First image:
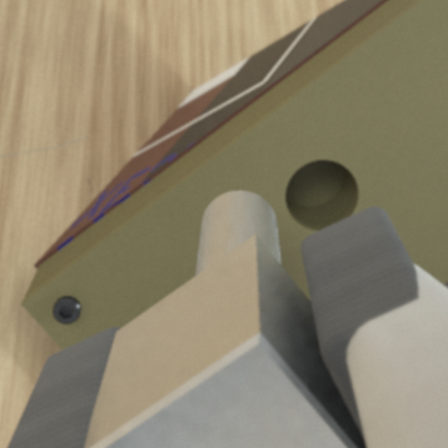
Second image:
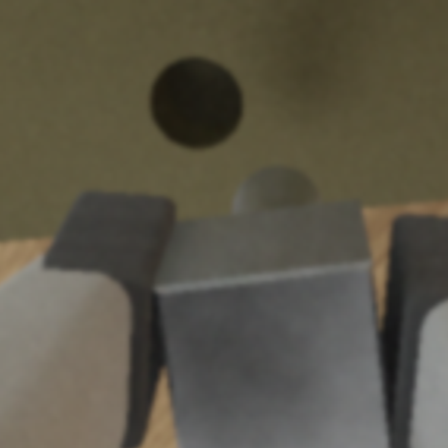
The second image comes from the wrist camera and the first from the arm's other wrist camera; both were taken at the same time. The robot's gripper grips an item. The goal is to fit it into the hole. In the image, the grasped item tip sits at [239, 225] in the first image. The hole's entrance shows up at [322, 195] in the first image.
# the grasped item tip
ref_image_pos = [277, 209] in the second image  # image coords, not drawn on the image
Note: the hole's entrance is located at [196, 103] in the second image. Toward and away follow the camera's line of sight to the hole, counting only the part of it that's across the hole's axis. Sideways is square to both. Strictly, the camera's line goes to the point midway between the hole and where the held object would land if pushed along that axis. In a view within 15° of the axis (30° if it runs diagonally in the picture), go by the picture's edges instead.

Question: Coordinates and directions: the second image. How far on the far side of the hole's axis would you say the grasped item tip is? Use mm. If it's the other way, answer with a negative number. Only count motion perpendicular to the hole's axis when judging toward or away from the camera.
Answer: 2.7
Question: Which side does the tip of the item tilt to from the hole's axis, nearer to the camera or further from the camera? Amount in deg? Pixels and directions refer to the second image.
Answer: Further, 3 deg
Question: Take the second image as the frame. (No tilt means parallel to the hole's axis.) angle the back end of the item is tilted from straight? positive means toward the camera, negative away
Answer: +3°
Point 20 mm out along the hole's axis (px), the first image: [345, 237]
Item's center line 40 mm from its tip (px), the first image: [238, 392]
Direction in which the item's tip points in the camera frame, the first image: [-0.02, -0.23, 0.97]
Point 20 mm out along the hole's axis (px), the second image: [170, 141]
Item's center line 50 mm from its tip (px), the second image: [276, 372]
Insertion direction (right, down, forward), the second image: [0.05, -0.26, 0.96]
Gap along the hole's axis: 17.7 mm
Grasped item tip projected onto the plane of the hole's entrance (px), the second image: [290, 170]
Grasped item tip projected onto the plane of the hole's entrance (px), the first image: [232, 189]
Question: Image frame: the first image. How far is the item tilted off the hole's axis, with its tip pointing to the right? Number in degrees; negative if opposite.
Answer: 5
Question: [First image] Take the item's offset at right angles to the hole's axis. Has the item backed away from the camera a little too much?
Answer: No
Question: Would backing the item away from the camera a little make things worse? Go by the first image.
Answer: No
